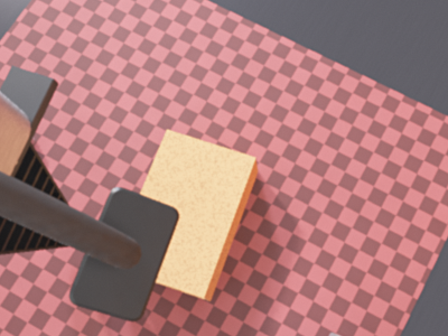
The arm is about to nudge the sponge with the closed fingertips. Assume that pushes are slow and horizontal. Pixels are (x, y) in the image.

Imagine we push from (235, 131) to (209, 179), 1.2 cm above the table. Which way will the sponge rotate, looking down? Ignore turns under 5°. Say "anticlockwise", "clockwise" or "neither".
neither
